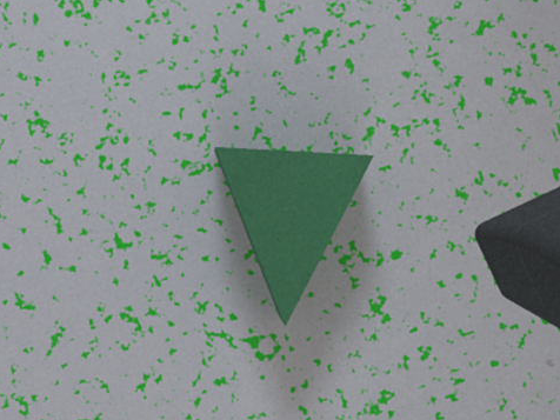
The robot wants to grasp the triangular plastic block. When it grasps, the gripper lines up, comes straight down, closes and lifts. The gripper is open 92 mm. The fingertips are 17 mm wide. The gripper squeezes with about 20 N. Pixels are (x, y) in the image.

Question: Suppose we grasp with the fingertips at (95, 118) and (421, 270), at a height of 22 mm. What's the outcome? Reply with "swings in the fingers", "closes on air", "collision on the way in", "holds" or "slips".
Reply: holds
